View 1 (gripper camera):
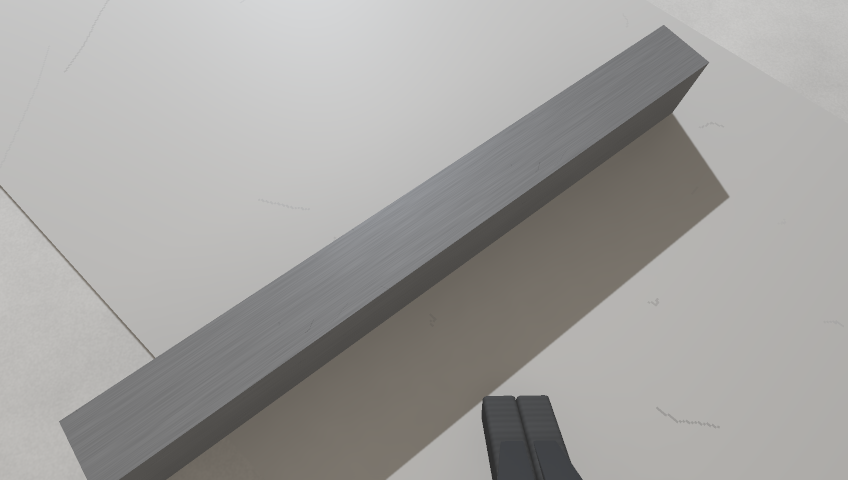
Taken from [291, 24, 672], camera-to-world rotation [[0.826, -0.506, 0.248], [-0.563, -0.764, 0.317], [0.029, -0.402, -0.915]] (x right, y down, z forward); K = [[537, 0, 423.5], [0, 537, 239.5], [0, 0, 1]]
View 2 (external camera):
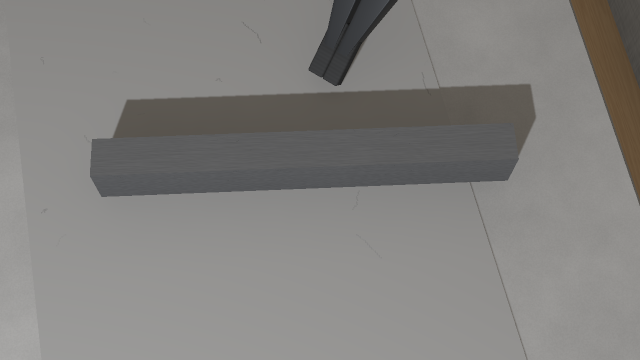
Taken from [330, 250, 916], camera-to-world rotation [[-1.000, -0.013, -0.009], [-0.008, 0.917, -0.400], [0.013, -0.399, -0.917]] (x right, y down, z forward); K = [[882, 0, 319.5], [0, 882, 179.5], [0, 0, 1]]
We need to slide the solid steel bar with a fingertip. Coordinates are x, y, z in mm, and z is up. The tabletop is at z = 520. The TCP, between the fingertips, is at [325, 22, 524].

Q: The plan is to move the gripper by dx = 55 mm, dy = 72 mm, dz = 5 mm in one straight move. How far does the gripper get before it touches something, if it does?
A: About 45 mm
